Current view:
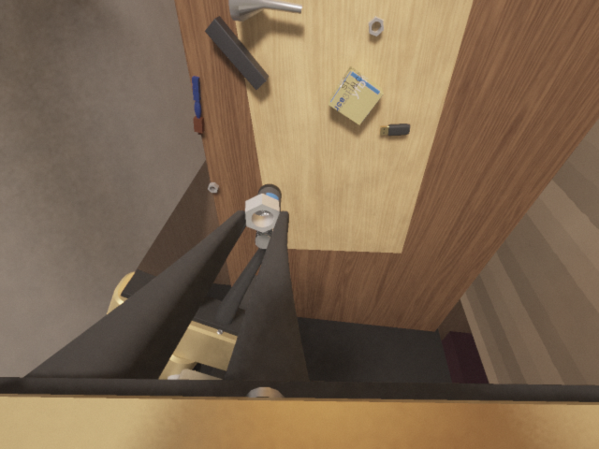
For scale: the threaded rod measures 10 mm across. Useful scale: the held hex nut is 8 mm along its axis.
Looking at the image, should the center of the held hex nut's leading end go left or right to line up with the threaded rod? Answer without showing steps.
Right
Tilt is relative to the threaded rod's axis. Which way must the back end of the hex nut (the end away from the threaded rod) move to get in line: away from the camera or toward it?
Toward it
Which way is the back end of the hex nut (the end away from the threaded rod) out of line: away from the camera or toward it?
Away from the camera
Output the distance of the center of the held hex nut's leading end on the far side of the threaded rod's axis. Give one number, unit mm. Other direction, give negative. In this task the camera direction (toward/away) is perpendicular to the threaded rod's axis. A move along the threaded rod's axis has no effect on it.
-22
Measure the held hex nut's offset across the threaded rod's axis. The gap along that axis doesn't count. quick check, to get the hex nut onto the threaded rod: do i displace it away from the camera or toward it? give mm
away from the camera, 22 mm
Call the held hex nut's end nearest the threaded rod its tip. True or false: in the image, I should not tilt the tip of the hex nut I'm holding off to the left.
True
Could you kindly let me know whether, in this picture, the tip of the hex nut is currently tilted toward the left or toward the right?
The tip is tilted toward the left.
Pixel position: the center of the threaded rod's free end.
(263, 242)
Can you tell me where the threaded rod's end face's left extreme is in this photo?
(254, 240)
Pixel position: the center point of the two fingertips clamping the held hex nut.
(263, 216)
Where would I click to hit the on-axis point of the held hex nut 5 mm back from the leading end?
(262, 214)
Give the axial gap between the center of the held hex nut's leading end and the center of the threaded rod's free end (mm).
2 mm
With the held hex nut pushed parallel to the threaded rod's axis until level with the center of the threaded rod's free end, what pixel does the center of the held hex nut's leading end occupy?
(262, 205)
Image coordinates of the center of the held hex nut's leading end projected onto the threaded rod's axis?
(263, 244)
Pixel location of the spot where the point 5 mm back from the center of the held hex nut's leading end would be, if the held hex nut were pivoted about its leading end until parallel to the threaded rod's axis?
(261, 212)
